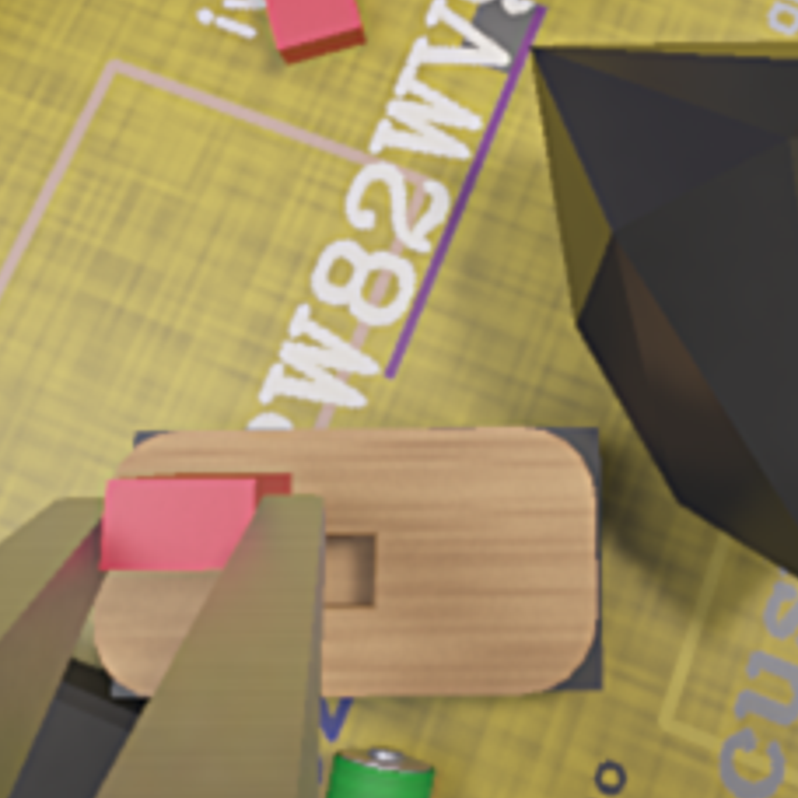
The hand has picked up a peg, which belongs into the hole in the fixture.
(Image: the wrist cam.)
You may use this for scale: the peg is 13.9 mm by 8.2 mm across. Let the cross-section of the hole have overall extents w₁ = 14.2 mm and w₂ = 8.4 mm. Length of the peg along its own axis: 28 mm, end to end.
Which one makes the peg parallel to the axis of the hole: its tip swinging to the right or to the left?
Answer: Right
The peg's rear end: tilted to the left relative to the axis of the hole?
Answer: No
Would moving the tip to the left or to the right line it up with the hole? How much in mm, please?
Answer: Right, 7.5 mm
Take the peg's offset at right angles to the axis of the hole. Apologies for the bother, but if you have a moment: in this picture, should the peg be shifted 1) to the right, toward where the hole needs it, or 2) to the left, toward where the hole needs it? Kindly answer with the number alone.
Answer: 1
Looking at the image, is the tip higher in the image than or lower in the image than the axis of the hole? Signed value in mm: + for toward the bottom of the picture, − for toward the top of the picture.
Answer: -7.0
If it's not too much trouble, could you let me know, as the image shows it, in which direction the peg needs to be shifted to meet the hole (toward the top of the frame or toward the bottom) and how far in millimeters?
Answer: Toward the bottom of the frame, 7.0 mm
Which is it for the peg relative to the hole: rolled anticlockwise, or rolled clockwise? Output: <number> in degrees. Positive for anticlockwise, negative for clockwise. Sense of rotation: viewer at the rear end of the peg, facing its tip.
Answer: 0
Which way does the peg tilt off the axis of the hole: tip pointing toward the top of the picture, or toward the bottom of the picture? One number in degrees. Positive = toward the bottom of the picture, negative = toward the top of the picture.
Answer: -4
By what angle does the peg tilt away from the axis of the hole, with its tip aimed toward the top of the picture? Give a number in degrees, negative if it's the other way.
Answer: 4
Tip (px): (229, 510)
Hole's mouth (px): (317, 571)
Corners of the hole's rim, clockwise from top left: (262, 536), (374, 535), (372, 607), (258, 608)
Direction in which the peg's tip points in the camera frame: [-0.06, 0.25, 0.97]
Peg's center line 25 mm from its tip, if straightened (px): (172, 504)
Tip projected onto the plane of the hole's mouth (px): (260, 512)
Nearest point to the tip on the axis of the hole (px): (291, 575)
